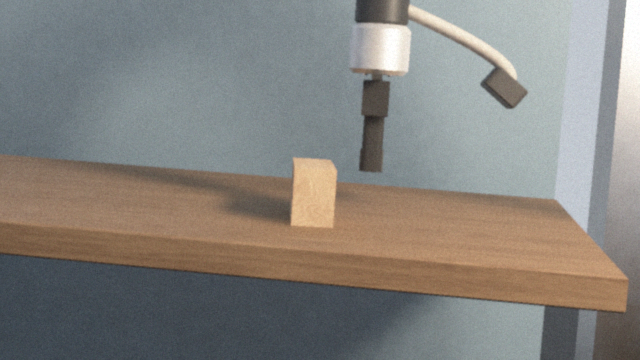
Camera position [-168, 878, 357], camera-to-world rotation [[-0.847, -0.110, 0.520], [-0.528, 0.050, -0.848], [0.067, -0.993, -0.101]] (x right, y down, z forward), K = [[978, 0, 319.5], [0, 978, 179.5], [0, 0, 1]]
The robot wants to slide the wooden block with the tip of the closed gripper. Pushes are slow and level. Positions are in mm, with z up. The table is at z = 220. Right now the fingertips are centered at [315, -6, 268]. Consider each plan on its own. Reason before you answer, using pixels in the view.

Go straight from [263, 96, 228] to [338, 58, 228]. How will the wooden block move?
Center of mass: [311, 190]
Path: [362, 225] to [315, 212]
Looking along the push, its line passes 1 mm left of the center of mass.
The fingertip meets that side 61° from head-on, so it slides along it, and the force ends up left of the center of mass.
That turns it clockwise.
Answer: It slides, and turns clockwise by about 15° (seen from above).

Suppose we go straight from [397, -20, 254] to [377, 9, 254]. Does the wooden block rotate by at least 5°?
Center of mass: [311, 190]
Path: [309, 175] to [310, 178]
The line of the push goes through the center of mass.
That leaves almost no lever to turn it.
Answer: No
